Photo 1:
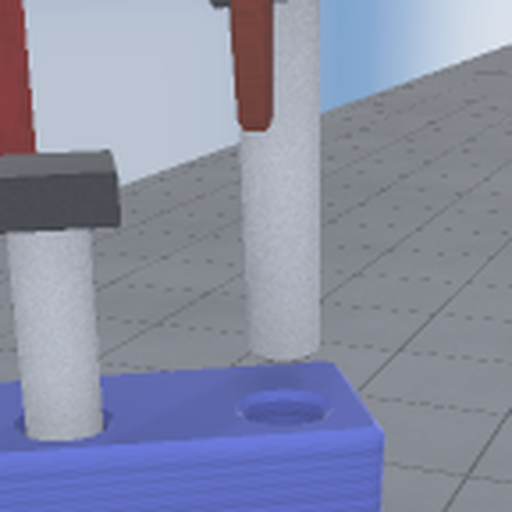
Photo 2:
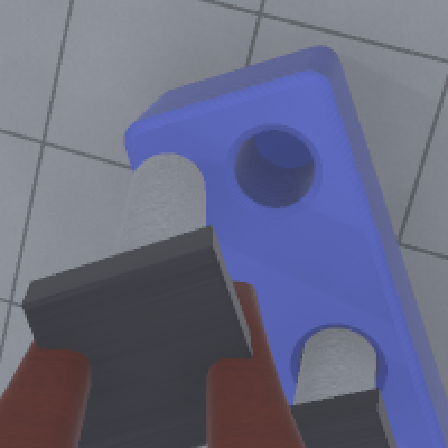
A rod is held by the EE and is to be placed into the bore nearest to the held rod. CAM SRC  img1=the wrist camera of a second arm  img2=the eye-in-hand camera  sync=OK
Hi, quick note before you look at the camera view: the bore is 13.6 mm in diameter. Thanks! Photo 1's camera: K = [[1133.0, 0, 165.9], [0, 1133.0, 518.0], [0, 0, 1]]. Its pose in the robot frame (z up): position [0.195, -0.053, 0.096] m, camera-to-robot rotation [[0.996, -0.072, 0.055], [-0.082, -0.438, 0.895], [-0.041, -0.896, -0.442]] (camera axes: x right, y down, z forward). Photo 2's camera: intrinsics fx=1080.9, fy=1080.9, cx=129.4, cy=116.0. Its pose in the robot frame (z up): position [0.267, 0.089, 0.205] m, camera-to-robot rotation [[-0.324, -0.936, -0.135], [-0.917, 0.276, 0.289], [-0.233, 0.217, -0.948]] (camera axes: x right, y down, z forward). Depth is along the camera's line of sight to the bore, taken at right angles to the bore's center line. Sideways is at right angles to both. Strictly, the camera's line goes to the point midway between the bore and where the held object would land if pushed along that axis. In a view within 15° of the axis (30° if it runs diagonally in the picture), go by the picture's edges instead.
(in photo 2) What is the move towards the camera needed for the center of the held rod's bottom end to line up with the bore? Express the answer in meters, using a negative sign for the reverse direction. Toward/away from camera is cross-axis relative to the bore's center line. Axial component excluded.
0.0103
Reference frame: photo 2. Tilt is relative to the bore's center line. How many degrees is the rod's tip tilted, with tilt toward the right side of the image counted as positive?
-9°
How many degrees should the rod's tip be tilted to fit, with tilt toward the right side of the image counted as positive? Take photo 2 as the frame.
9°
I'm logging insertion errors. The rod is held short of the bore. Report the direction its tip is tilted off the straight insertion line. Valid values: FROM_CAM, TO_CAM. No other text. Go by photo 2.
FROM_CAM
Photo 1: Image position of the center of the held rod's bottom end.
(285, 353)
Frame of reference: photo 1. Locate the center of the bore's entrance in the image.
(284, 407)
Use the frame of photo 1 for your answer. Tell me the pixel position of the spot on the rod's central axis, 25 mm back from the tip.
(281, 218)
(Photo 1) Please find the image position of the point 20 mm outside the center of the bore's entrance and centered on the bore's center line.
(284, 288)
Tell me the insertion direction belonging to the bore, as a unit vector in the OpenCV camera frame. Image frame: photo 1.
[0.04, 0.90, 0.44]
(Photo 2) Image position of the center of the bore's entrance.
(273, 171)
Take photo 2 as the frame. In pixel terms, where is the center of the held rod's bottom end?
(168, 186)
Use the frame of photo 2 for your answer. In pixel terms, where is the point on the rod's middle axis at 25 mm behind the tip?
(162, 234)
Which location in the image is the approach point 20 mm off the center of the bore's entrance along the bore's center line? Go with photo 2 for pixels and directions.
(259, 206)
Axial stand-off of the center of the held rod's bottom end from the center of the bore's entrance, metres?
0.0035 m
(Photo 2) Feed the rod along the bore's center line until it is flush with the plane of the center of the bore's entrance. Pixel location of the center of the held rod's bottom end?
(172, 180)
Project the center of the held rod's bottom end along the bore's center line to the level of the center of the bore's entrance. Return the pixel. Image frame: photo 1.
(284, 372)
